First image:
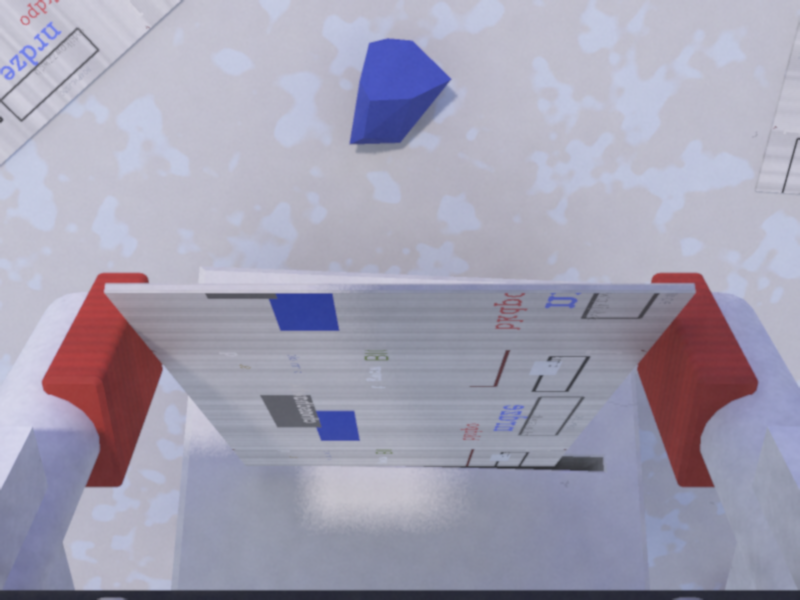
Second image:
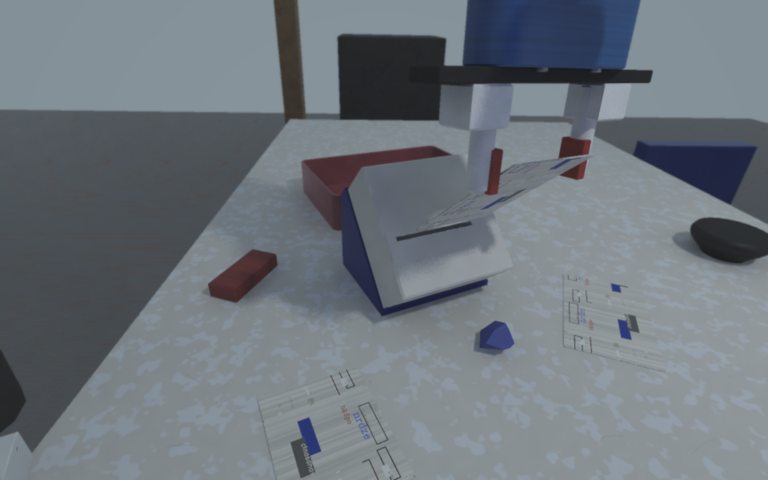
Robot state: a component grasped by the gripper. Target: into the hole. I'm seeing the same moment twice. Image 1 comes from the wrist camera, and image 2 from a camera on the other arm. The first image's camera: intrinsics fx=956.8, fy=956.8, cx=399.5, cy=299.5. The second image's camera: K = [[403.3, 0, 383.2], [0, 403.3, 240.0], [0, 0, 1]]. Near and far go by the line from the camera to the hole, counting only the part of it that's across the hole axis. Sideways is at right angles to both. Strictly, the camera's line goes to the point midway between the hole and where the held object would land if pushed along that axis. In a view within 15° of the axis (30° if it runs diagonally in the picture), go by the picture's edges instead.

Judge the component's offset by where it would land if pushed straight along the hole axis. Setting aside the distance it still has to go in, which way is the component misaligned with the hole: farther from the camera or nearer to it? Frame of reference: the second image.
Farther
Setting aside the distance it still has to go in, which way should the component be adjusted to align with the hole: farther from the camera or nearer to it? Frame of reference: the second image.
Nearer
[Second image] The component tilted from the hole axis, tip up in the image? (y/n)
yes
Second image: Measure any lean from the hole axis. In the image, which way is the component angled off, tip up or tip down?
Tip up
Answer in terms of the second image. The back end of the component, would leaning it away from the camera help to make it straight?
No
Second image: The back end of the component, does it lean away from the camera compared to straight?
Yes
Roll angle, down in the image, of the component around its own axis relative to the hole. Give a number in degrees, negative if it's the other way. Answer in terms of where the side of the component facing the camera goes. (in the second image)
+1
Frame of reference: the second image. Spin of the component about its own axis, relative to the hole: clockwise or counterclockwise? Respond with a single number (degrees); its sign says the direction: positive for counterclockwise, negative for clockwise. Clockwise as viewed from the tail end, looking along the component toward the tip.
+1
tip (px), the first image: [400, 463]
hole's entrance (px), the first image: [453, 459]
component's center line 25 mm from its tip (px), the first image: [400, 432]
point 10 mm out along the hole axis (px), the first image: [460, 449]
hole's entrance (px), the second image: [435, 230]
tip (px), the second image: [451, 222]
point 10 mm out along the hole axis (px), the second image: [443, 225]
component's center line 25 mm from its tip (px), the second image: [475, 208]
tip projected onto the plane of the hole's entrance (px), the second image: [448, 225]
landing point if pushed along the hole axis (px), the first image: [398, 467]
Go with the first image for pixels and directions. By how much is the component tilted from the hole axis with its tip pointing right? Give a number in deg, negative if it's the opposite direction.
+5
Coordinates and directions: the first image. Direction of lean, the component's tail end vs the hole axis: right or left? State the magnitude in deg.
5° left
